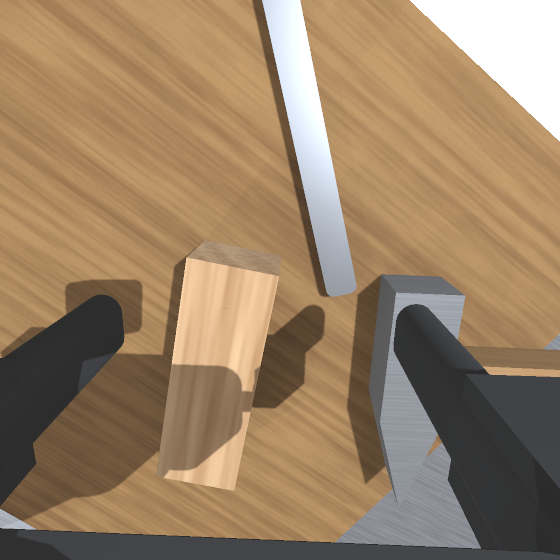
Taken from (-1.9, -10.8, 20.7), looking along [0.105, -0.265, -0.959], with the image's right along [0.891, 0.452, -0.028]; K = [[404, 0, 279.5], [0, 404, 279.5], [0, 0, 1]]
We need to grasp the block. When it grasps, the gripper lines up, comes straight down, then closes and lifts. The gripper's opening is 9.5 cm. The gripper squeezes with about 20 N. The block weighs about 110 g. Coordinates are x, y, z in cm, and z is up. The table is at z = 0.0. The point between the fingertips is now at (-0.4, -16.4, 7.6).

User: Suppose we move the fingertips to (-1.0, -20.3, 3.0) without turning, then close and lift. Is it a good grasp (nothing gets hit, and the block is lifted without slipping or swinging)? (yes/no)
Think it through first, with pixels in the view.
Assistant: Open fingertips: (121, 347) and (317, 353)
Their height above the table: 3.0 cm
Way in: clear.
The fingers overlap it by 0.9 cm from their tips.
Width at the pads: 4.2 cm
Once gripped, the pads press on it about 10° from head-on.
Weight: about 110 g
Center of mass: (219, 364), 1.3 cm horizontally from the middle of where it's gripped
The pads can hold that.
Answer: yes
